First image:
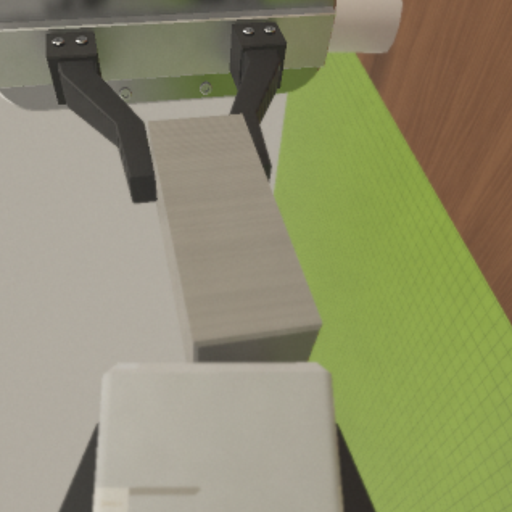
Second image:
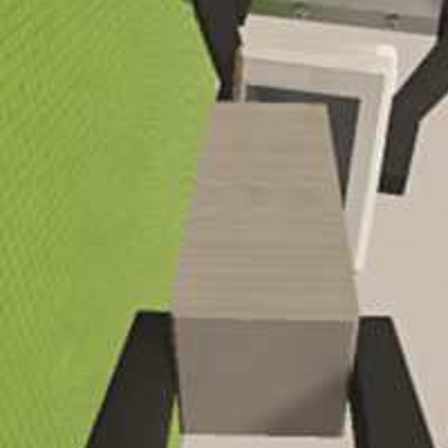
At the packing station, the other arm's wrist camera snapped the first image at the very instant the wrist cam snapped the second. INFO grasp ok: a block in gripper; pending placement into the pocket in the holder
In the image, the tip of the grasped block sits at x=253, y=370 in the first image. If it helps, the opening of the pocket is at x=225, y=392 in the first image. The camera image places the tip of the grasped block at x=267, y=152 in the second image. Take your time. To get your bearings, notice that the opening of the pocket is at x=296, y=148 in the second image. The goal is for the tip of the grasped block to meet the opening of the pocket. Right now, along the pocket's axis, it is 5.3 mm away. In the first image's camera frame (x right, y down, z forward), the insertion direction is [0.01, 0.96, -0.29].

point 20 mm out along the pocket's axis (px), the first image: x=224, y=309
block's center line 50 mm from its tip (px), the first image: x=211, y=219
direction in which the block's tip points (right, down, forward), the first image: [0.19, 0.85, -0.49]
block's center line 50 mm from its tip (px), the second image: x=265, y=273
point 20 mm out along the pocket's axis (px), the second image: x=283, y=166
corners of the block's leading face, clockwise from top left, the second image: x=215, y=103, x=322, y=105, x=315, y=197, x=218, y=195
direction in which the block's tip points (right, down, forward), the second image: [0.01, -0.57, 0.82]
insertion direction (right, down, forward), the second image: [0.18, -0.35, 0.92]
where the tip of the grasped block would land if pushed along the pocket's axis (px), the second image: x=271, y=148
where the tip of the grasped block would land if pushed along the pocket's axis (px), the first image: x=253, y=392
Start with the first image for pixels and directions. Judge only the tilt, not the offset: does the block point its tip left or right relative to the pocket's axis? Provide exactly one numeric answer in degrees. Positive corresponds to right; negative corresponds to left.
11
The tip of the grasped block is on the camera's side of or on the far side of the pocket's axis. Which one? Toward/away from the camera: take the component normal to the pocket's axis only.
far side
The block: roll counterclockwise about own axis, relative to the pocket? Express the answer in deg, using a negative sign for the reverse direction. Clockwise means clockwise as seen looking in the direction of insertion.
3
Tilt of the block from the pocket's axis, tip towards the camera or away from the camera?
towards
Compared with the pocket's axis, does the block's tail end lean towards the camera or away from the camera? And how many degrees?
away, 13°
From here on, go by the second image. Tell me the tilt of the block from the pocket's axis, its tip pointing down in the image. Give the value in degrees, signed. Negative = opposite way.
-14
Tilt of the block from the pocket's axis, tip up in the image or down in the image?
up
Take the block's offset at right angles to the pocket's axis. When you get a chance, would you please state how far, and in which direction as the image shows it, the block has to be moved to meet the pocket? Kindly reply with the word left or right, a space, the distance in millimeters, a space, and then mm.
right 6.4 mm
